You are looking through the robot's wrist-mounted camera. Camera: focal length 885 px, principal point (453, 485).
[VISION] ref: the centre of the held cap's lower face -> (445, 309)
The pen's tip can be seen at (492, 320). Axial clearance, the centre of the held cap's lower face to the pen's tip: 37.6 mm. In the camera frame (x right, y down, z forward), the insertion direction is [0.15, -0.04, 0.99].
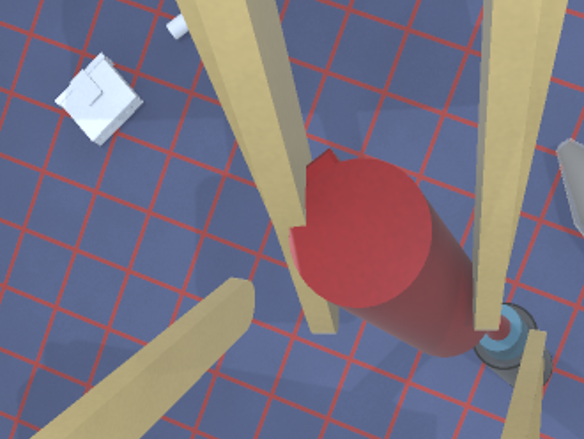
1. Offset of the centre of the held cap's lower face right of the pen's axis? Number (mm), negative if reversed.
-4

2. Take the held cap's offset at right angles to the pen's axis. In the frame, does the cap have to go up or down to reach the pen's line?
It has to go up in the frame.
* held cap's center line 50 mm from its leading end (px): (363, 237)
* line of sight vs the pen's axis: 10°
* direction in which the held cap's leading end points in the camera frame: [0.17, -0.04, 0.98]
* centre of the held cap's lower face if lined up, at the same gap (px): (467, 287)
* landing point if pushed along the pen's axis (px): (475, 337)
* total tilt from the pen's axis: 1°
